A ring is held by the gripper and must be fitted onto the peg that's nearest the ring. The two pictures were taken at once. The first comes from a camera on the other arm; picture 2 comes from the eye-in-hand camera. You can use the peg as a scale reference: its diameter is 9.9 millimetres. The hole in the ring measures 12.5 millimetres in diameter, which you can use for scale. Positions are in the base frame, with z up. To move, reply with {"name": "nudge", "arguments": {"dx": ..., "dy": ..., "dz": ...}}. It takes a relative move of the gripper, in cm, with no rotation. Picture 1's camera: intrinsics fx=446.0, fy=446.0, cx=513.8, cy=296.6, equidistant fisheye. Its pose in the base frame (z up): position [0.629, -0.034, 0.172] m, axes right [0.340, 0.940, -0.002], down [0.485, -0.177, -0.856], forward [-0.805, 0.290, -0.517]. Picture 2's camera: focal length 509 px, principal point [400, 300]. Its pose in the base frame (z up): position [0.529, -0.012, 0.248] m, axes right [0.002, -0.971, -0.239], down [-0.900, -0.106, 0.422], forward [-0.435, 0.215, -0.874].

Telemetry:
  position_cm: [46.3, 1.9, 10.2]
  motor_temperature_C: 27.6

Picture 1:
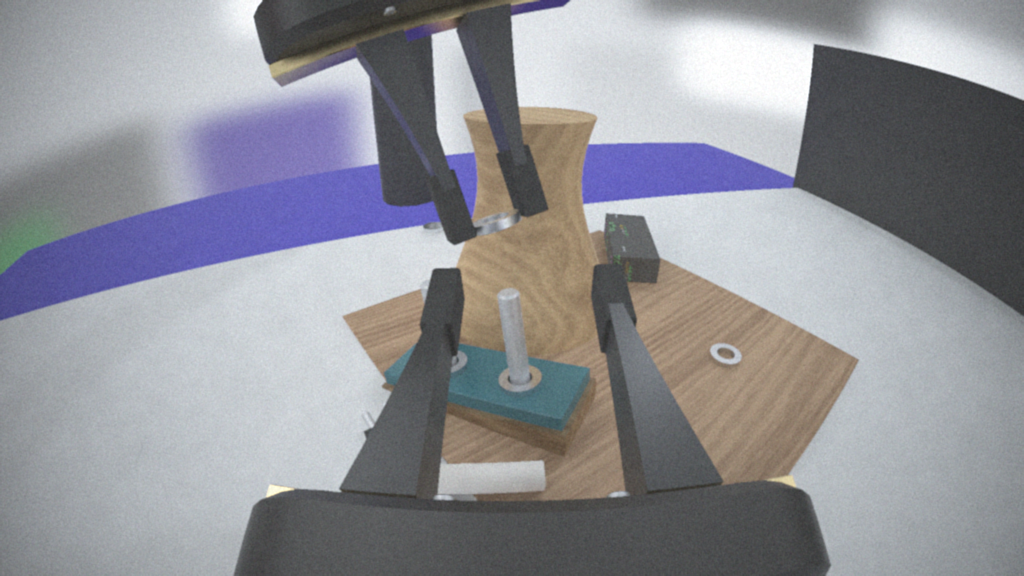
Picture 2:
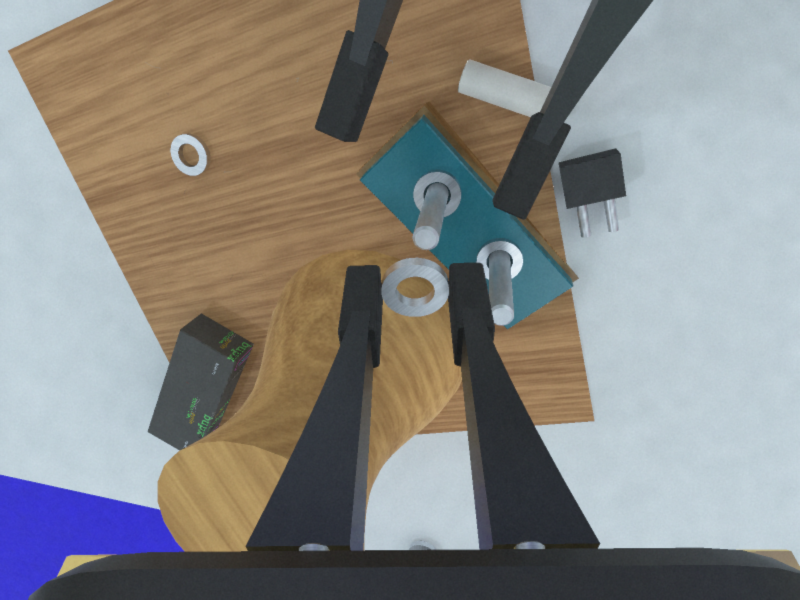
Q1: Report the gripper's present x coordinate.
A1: 46.3 cm

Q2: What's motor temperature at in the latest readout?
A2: 27.6 C

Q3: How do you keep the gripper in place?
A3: {"name": "nudge", "arguments": {"dx": 0.0, "dy": 0.0, "dz": 0.0}}
